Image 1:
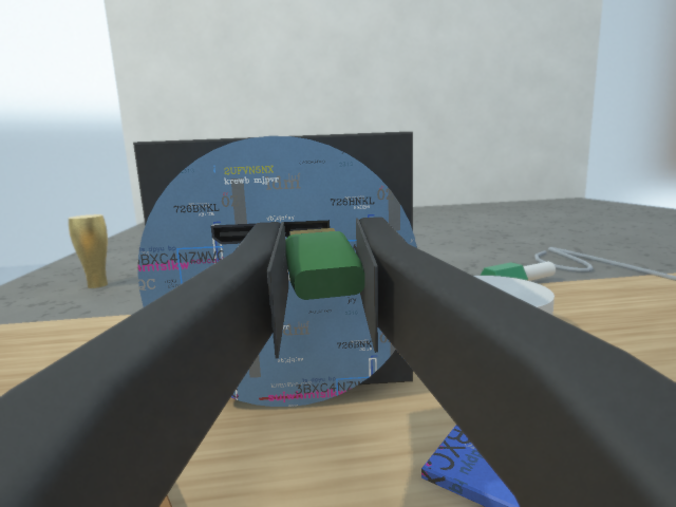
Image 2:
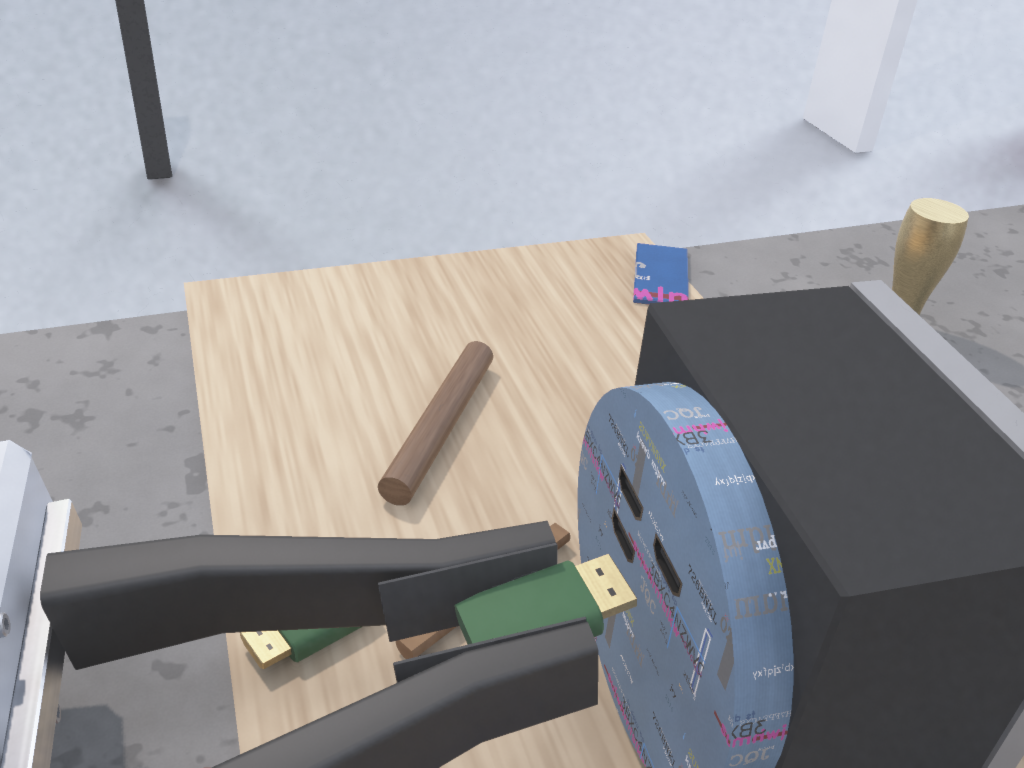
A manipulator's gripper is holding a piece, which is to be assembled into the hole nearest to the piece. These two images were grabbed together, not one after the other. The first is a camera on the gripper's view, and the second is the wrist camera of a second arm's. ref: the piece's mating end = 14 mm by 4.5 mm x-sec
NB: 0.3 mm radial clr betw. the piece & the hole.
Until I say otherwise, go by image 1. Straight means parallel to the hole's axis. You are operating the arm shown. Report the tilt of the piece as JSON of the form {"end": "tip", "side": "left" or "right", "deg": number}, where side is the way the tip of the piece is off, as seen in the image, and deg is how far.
{"end": "tip", "side": "left", "deg": 7}
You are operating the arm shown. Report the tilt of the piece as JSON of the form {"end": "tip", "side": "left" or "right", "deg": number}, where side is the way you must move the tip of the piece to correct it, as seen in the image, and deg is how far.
{"end": "tip", "side": "right", "deg": 7}
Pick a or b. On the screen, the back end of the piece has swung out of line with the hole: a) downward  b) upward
a
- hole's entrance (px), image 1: [306, 230]
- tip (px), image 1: [312, 236]
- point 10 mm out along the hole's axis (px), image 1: [305, 235]
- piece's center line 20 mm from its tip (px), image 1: [320, 258]
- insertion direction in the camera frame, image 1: [-0.05, -0.23, 0.97]
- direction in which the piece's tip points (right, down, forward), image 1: [-0.18, -0.36, 0.92]
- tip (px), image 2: [623, 581]
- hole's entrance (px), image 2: [666, 567]
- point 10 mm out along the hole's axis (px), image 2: [625, 573]
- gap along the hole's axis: 11.3 mm
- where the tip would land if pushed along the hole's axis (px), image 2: [670, 574]
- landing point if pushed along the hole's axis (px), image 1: [312, 230]
